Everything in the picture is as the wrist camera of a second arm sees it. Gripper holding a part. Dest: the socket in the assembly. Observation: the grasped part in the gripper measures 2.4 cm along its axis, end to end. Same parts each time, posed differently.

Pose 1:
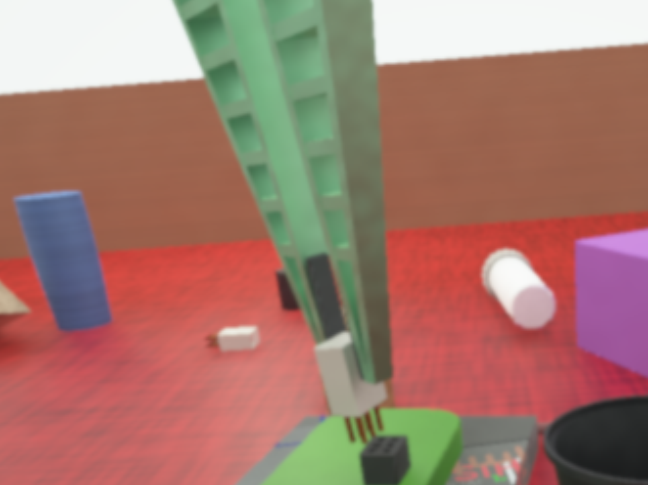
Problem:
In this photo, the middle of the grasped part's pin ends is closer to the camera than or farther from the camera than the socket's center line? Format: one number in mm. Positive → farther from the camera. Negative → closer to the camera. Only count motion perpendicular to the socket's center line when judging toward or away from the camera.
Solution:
-0.2

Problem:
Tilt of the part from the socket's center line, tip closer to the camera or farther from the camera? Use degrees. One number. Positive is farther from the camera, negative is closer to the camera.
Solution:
-1

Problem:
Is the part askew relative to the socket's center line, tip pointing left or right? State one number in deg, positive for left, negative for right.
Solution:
-6

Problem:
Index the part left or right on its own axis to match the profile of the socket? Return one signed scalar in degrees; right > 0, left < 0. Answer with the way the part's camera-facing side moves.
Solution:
+17

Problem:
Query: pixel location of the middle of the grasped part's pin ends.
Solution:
(367, 436)

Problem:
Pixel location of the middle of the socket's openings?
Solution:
(383, 444)

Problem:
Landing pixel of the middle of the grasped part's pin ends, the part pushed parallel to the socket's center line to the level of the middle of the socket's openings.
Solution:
(369, 447)

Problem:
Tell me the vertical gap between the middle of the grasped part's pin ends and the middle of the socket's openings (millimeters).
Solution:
2.8 mm

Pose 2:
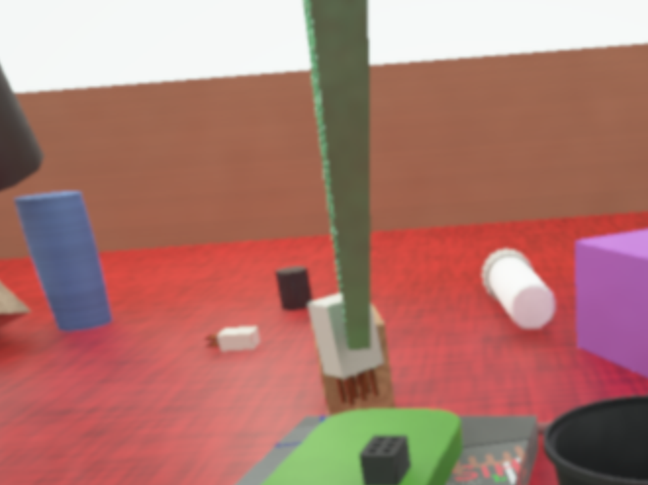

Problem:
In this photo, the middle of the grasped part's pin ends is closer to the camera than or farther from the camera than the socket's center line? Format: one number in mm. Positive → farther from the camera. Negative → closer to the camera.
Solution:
+1.6

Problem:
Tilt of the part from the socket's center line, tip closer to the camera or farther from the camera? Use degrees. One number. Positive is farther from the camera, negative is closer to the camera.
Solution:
-2

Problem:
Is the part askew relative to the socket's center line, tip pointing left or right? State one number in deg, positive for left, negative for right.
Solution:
-4

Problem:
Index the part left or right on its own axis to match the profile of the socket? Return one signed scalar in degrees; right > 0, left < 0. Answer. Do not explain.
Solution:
+37

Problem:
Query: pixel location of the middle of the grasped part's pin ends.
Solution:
(360, 399)

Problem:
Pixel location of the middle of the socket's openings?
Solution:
(383, 444)

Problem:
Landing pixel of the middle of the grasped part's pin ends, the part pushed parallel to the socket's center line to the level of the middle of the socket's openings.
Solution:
(367, 444)

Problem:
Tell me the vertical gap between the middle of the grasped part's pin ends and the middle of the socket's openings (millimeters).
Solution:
11.8 mm

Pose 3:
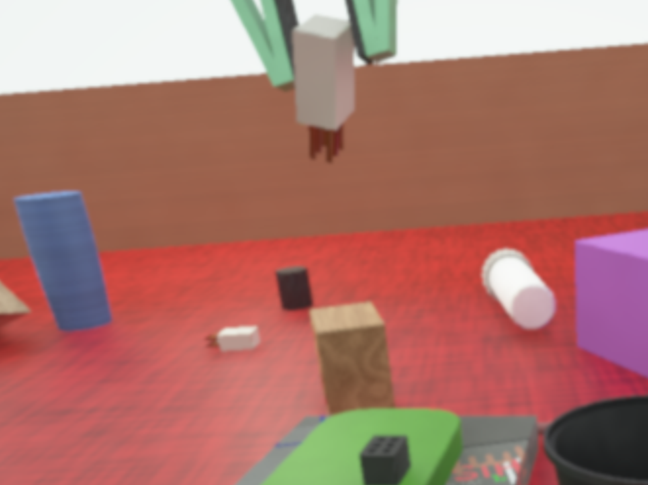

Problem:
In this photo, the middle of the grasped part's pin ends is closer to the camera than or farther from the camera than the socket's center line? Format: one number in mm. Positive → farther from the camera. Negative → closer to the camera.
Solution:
+1.3

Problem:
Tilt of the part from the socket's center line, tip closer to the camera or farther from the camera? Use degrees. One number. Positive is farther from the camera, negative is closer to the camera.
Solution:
+21

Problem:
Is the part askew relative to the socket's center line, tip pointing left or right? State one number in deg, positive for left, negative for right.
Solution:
+7

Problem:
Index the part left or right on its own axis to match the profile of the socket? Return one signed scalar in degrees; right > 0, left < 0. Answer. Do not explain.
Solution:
0

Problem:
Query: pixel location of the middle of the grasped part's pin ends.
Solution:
(327, 153)

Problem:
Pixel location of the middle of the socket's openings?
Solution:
(383, 444)

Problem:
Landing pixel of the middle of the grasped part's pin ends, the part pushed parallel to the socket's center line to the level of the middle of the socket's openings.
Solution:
(369, 444)

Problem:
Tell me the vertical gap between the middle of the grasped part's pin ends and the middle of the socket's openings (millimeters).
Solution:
66.2 mm

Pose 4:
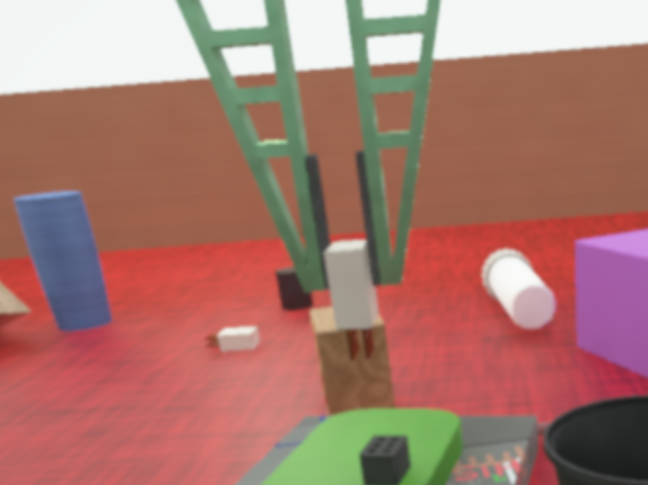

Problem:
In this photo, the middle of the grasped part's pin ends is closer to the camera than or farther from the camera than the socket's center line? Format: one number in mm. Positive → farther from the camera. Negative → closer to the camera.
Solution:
-1.9

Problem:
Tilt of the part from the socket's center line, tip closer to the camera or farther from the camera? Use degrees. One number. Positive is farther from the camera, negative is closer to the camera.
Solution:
0

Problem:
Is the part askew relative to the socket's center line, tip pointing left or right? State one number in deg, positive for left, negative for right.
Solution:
0

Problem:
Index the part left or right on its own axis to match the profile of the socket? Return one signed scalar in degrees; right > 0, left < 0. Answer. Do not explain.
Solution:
-11

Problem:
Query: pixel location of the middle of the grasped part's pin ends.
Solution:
(362, 354)

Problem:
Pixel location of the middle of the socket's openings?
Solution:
(383, 444)

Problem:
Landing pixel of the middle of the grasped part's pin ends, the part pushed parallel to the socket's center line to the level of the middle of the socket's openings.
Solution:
(376, 448)

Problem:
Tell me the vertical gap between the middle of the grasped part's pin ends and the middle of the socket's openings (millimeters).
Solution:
23.6 mm

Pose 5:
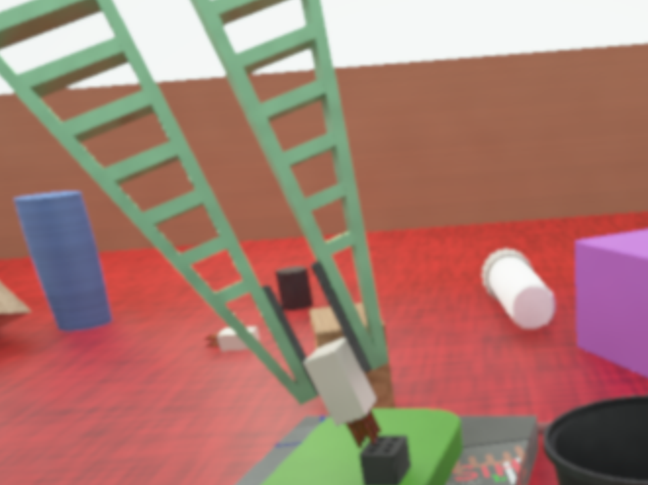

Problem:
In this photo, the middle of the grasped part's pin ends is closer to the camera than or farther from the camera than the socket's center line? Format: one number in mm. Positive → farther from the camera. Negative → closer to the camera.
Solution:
+1.9

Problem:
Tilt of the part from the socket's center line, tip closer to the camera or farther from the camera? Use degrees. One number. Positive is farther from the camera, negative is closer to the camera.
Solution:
-6

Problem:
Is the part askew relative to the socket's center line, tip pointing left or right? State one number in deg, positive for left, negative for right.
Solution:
-18

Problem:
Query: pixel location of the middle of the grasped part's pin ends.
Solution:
(370, 439)

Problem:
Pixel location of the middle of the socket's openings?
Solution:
(383, 444)

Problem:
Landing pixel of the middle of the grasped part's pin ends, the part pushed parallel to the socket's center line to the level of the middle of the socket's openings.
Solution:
(370, 443)

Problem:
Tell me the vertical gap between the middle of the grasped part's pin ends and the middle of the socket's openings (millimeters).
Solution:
1.0 mm

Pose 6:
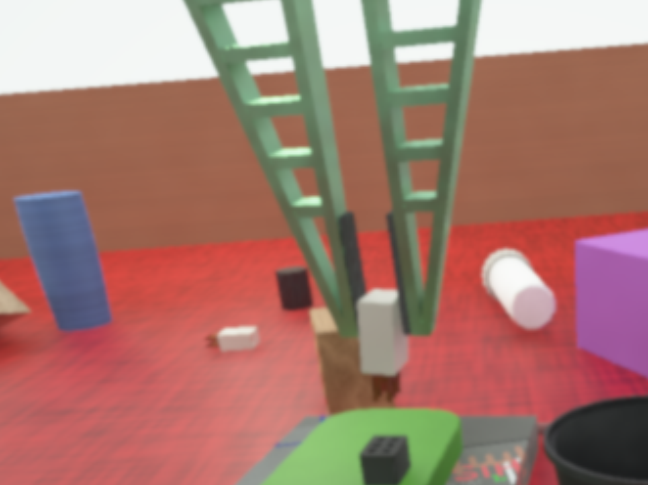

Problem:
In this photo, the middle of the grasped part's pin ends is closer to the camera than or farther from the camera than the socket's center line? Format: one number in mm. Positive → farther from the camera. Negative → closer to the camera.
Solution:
+2.7

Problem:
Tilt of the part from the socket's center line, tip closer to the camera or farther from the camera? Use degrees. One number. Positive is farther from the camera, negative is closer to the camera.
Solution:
+2

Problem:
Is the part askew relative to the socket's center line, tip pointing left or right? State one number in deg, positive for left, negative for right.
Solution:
+4

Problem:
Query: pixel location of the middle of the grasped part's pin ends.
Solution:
(387, 396)

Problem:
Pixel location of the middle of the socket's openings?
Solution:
(383, 444)

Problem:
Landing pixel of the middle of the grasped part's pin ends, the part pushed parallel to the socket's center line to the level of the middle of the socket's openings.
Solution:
(392, 439)

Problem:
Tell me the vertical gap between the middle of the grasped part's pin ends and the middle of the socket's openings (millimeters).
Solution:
11.2 mm

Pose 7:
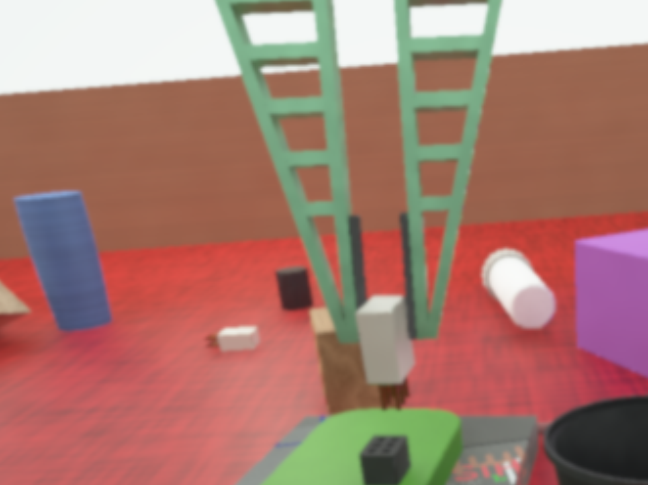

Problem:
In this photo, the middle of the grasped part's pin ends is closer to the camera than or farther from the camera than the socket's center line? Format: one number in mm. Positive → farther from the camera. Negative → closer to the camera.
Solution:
-0.7

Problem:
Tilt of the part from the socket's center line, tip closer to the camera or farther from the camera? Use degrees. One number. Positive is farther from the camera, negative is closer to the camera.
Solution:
+4

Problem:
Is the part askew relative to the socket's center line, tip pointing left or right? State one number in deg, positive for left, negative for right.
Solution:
-2

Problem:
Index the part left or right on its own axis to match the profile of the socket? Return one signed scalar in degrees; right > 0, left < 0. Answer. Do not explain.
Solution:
+1

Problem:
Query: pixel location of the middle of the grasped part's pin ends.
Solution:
(396, 403)

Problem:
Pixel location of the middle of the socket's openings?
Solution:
(383, 444)

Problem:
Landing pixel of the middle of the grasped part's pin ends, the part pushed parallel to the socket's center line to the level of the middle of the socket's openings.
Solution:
(401, 443)

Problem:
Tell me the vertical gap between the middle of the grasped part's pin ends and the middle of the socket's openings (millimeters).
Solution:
10.5 mm

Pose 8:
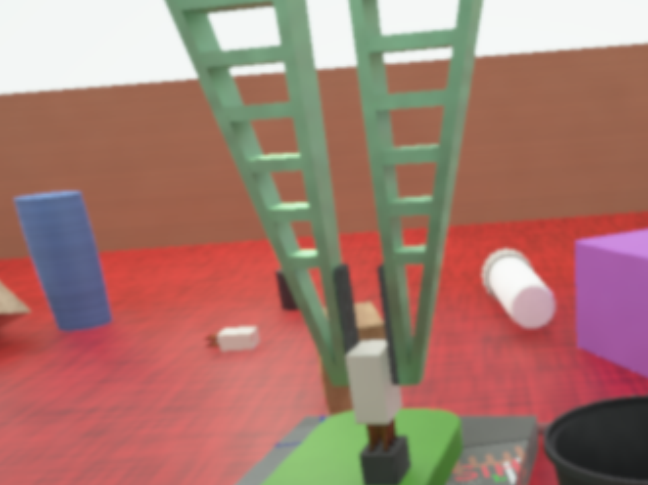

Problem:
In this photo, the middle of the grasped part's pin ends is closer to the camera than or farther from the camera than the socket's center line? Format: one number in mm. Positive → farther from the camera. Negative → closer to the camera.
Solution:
0.0

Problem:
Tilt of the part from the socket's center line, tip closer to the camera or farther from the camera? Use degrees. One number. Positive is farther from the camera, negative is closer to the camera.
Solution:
0

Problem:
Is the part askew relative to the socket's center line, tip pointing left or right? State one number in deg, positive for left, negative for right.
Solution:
0

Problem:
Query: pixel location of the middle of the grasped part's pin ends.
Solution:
(383, 444)

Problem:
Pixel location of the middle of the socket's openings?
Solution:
(383, 444)

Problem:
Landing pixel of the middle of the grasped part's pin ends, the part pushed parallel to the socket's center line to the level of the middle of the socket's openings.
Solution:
(383, 444)

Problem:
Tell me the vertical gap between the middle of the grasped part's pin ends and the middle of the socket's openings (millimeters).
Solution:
0.1 mm
